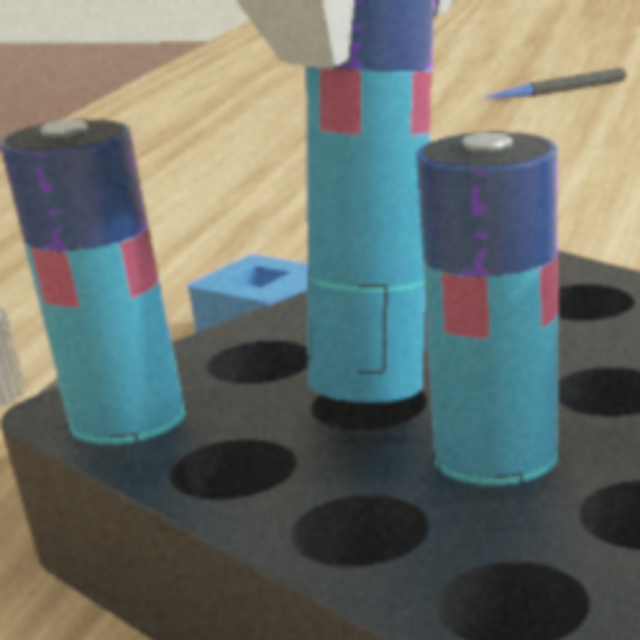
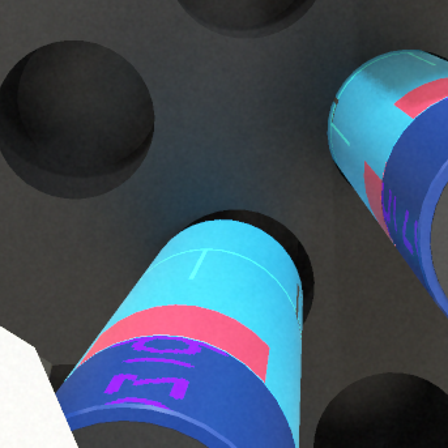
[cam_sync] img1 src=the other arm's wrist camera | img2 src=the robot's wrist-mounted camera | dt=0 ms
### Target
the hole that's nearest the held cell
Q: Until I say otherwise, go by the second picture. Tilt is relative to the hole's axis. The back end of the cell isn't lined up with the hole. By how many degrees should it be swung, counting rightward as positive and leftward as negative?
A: +6°
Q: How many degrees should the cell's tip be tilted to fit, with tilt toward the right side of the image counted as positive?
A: -6°
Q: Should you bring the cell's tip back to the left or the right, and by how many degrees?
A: The left, 6°
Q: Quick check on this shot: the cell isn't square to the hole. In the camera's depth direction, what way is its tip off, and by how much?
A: Away from the camera, 7°
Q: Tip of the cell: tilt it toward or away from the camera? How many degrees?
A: Toward, 7°
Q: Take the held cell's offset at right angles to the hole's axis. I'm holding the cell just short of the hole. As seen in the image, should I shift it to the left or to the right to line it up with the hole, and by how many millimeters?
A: To the right, 1.7 mm
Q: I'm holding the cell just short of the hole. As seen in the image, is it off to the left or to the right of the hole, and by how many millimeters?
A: To the left, 1.7 mm
